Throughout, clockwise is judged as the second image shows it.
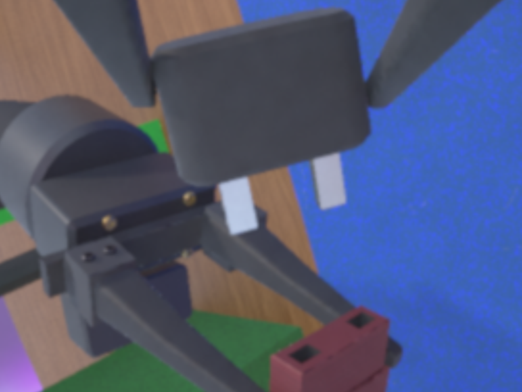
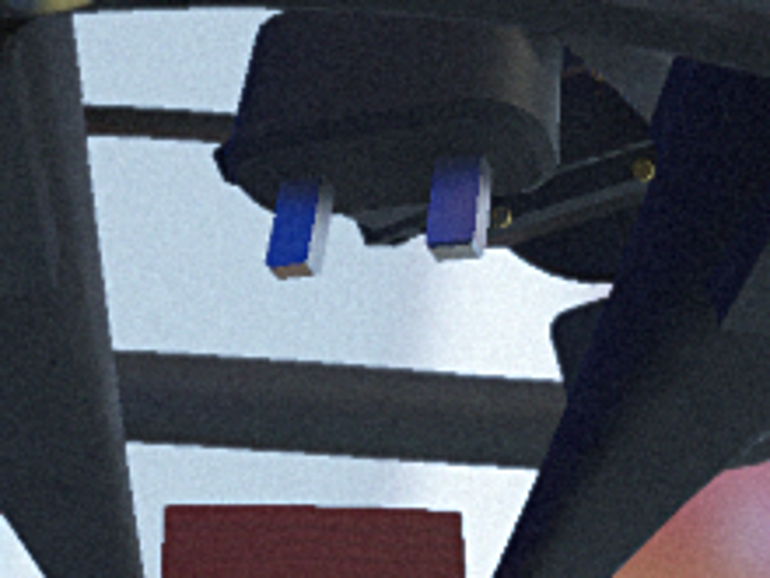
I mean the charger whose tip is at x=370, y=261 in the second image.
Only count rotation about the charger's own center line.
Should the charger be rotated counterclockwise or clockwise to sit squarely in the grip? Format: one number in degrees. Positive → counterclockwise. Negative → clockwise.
9
